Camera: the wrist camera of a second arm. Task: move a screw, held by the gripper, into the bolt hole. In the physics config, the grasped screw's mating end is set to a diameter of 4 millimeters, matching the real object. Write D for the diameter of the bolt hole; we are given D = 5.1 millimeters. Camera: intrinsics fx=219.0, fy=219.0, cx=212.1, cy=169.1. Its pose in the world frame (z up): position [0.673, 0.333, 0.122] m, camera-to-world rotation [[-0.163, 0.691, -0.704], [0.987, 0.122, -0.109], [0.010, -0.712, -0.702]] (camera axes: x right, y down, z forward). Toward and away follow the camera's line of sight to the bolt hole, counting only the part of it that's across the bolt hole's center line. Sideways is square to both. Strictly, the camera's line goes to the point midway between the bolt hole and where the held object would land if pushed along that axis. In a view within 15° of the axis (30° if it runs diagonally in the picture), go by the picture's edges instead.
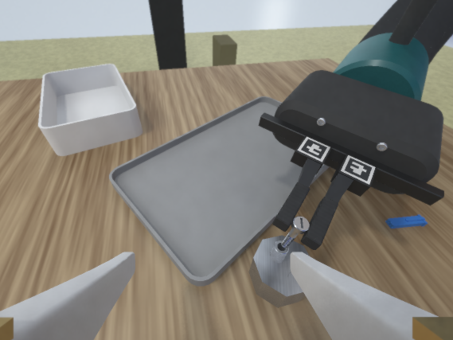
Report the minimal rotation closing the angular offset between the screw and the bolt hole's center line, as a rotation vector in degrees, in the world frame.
[2, -6, 0]
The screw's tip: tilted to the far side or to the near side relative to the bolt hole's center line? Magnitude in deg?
4.5° to the far side
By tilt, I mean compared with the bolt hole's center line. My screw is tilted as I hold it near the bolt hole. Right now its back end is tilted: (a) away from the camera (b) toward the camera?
b
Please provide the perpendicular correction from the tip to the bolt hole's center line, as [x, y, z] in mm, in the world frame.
[-3.1, 0.6, 0.0]
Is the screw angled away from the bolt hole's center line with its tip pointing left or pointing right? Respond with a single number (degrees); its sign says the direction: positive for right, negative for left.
-4.8
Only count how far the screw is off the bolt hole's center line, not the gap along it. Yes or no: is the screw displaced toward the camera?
Yes
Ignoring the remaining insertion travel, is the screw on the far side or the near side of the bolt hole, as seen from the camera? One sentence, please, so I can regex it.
It is on the near side.
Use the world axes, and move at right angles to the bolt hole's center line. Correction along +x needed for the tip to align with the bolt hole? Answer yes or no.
No
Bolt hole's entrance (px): [281, 246]
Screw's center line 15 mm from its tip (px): [293, 233]
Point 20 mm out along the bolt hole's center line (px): [290, 229]
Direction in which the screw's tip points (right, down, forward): [-0.03, 0.63, 0.78]
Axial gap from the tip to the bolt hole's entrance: 9 mm
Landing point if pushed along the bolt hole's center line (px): [280, 251]
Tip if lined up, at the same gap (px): [285, 239]
